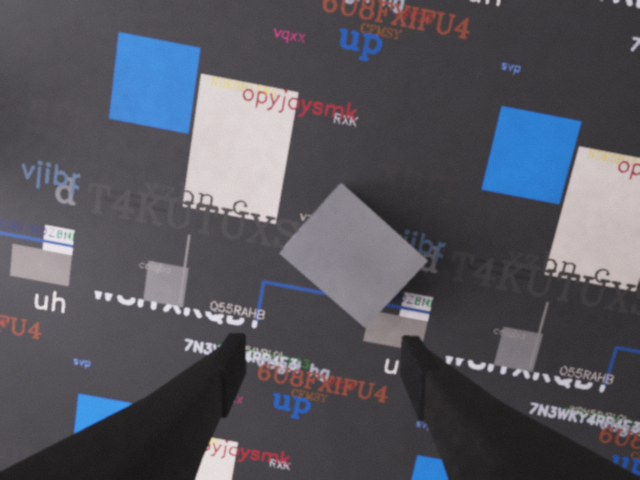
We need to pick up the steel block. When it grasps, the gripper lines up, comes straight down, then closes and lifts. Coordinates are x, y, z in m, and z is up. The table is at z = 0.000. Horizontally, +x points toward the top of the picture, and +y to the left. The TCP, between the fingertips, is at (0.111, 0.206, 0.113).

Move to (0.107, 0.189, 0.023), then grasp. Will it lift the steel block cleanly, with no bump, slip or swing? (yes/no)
no

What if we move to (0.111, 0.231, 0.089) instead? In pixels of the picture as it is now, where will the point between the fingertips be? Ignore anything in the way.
(267, 330)

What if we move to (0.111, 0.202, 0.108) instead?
(332, 349)

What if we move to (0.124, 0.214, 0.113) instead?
(301, 322)

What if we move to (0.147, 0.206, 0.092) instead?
(323, 253)

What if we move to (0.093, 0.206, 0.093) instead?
(322, 372)

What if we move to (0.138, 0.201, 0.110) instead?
(335, 284)

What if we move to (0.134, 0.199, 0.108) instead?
(341, 292)
